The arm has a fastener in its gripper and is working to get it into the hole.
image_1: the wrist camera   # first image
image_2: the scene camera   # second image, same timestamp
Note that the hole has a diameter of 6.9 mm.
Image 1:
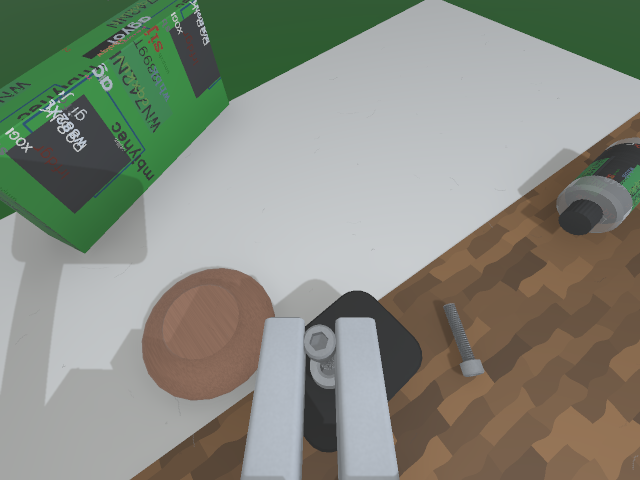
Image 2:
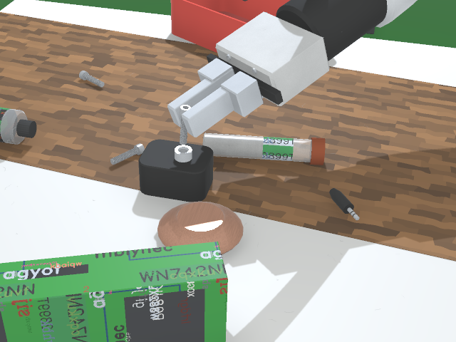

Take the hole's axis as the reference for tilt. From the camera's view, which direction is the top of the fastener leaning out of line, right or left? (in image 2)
Right

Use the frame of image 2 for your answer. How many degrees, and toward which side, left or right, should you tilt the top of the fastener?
4 degrees, left

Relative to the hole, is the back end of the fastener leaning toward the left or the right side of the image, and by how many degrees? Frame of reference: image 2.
Toward the right side, 4 degrees
